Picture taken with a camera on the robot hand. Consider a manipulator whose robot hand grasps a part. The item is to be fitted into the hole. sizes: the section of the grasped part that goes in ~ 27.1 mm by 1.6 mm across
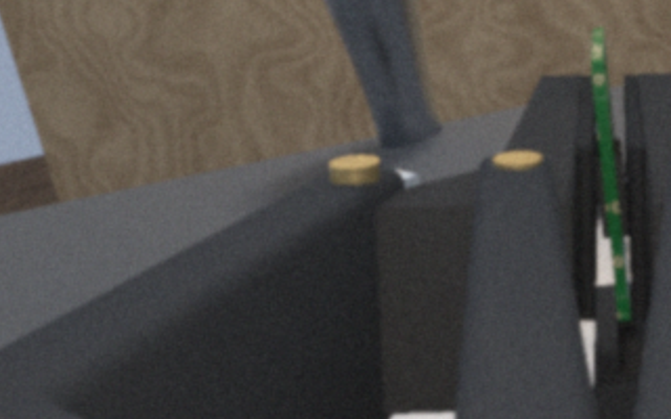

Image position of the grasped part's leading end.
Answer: (623, 282)
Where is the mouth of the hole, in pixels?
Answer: (626, 327)
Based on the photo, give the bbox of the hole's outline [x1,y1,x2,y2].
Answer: [616, 288, 639, 373]
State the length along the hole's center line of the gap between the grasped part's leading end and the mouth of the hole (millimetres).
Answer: 6.8 mm
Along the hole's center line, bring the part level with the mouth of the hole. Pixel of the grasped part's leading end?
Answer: (627, 328)
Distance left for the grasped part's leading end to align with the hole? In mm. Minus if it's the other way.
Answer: 0.1
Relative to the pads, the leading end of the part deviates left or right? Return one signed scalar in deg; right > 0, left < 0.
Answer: 5
